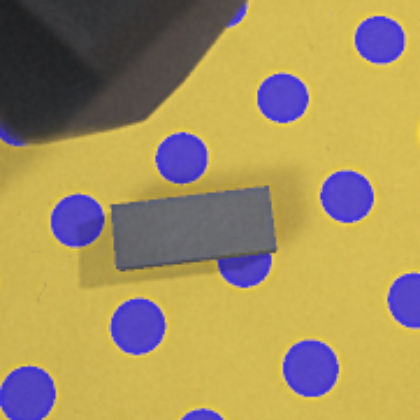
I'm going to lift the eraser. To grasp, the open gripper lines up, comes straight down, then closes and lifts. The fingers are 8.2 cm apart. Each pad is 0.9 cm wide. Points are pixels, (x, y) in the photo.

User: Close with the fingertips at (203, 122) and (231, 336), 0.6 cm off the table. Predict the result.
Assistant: It's held firmly, and lifts cleanly.
